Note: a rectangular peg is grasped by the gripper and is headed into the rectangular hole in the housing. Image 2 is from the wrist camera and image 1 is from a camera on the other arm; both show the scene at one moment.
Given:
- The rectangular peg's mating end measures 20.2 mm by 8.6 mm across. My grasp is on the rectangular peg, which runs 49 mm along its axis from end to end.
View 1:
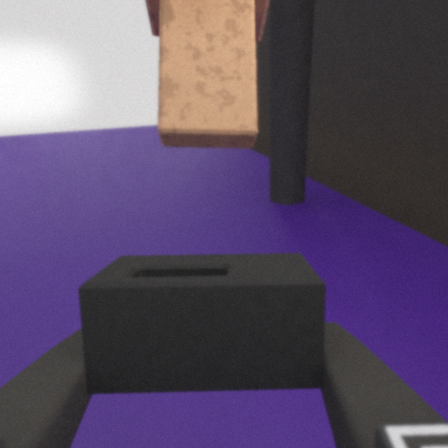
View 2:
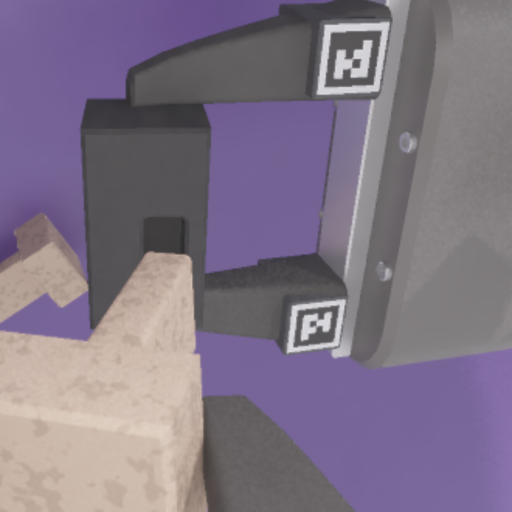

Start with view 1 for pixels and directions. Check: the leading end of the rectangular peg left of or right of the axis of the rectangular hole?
right
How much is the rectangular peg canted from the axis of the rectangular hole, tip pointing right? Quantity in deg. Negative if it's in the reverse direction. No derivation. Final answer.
-2
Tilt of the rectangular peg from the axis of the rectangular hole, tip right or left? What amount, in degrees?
left, 2°
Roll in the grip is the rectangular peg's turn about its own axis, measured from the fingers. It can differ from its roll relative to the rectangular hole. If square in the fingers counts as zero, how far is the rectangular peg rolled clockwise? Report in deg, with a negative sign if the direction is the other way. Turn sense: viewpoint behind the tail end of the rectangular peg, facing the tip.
-4
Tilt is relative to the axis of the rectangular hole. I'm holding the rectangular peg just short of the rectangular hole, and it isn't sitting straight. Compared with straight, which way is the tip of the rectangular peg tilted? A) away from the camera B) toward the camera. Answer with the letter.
B
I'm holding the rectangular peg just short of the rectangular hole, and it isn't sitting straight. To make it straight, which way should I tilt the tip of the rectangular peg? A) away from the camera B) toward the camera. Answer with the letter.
A
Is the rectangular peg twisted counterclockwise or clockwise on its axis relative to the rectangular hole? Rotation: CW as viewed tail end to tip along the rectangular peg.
counterclockwise
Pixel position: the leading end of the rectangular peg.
(208, 141)
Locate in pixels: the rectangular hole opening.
(180, 270)
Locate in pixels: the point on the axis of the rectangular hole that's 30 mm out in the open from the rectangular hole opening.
(175, 131)
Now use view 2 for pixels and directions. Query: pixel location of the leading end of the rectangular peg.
(171, 301)
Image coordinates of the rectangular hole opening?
(164, 260)
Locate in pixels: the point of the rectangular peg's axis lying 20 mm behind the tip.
(137, 365)
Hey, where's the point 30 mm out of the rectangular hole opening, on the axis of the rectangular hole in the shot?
(171, 338)
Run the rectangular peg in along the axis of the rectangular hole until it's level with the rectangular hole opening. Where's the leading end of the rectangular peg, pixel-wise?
(164, 233)
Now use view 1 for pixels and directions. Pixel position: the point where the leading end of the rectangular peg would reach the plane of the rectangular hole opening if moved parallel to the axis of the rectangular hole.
(211, 269)
